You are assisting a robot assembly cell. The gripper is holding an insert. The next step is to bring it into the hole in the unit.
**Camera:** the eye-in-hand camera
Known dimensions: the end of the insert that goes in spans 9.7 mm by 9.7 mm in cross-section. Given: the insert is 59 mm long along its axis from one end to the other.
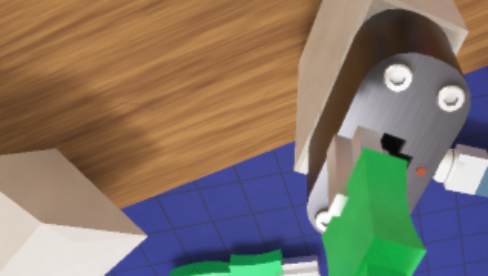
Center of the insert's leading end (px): (357, 150)
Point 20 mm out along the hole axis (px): (394, 221)
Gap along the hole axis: 1.4 cm
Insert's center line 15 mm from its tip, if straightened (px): (363, 204)
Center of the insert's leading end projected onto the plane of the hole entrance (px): (353, 110)
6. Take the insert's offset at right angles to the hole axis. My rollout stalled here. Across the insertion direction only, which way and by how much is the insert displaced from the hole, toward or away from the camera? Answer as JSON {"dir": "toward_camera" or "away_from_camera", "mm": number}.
{"dir": "toward_camera", "mm": 11}
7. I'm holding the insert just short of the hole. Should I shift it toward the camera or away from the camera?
I should shift it away from the camera.
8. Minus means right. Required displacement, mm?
-5 mm
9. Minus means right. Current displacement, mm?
5 mm
